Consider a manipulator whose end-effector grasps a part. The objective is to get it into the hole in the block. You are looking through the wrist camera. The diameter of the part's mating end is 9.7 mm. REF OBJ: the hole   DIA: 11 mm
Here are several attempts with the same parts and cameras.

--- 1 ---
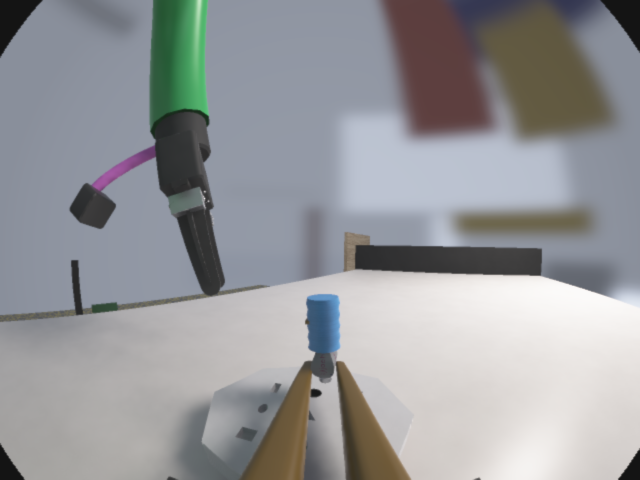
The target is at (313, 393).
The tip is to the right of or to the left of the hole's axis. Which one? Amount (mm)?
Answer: 8.3 mm right
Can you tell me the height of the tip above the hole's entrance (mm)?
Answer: 12.2

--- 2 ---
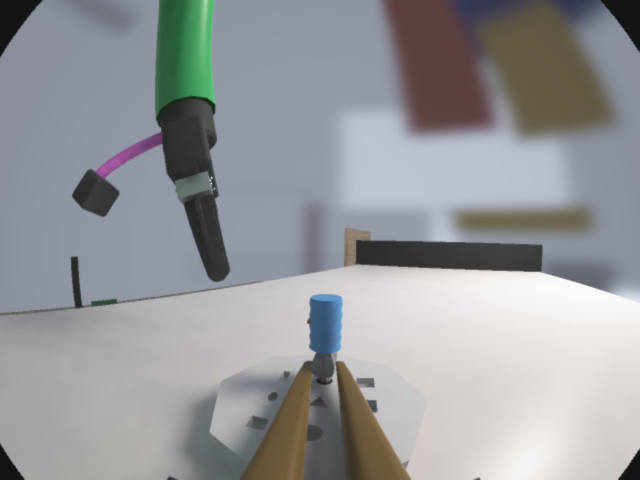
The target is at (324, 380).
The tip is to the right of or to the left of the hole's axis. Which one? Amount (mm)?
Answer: 0.0 mm
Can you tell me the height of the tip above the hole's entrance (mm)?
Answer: 0.2

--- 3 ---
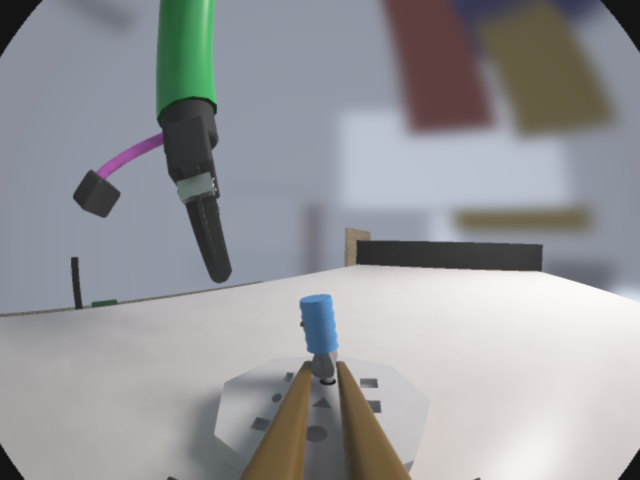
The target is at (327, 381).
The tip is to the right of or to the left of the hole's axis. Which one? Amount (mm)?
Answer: 0.0 mm
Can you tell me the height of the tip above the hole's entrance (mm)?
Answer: 1.0

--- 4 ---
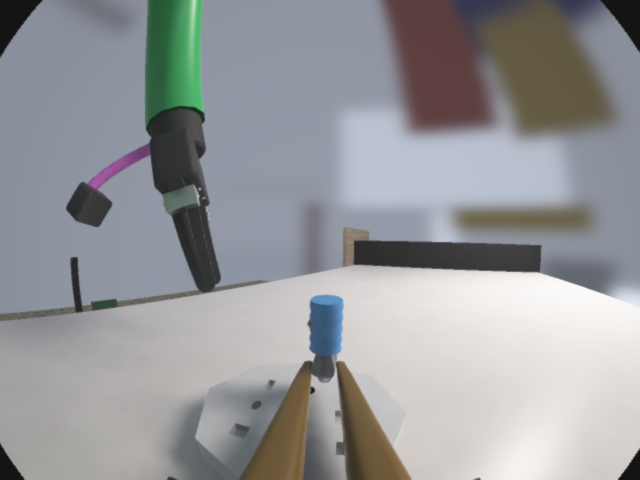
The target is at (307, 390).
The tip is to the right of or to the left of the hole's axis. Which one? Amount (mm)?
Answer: 12.5 mm right
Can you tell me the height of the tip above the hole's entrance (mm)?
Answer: 10.2
